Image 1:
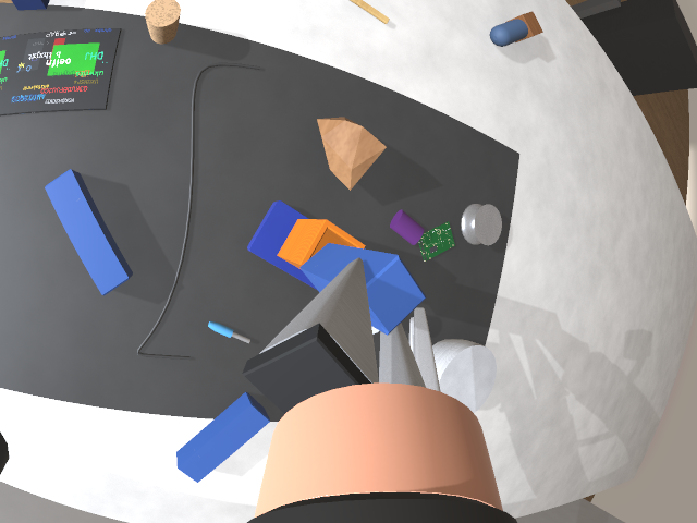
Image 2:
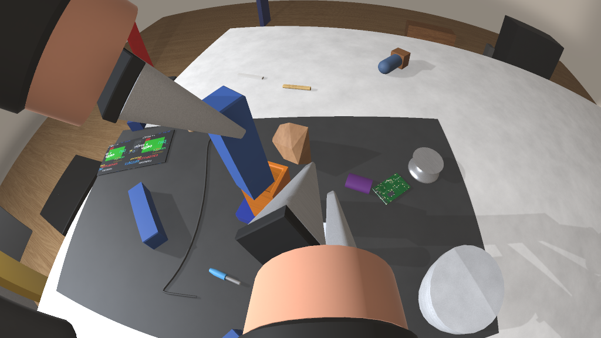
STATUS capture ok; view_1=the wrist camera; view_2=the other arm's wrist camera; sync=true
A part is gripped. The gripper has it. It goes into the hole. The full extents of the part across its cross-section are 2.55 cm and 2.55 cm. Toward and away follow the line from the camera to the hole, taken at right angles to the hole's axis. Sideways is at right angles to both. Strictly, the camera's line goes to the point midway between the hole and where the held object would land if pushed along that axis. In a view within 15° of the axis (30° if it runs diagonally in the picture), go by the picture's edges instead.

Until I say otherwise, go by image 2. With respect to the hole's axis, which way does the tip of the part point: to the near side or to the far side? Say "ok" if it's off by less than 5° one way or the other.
ok
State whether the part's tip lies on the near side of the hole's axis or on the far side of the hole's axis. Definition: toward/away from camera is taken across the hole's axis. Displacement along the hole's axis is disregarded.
Near side
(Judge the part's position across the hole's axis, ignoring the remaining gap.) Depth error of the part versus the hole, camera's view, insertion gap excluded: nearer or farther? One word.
nearer
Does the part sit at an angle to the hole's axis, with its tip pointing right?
Yes
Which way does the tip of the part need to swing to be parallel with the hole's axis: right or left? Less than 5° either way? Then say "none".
none
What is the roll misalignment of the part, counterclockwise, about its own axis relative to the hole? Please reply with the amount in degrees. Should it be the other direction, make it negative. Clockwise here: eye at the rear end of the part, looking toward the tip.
-20
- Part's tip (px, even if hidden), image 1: (324, 269)
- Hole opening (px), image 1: (334, 254)
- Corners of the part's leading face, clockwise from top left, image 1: (301, 267), (327, 245), (347, 271), (322, 293)
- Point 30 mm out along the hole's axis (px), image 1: (353, 259)
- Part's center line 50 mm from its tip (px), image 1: (353, 280)
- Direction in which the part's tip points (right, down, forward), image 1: [-0.36, -0.12, 0.92]
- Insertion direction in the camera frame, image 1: [-0.41, -0.13, 0.90]
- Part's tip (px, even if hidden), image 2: (255, 183)
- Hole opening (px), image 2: (263, 175)
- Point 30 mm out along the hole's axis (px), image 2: (257, 155)
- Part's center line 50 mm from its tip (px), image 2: (238, 147)
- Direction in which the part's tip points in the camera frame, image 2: [0.11, 0.60, 0.79]
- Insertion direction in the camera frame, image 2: [0.06, 0.60, 0.80]
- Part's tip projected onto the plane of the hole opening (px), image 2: (256, 185)
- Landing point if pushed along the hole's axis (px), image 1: (323, 268)
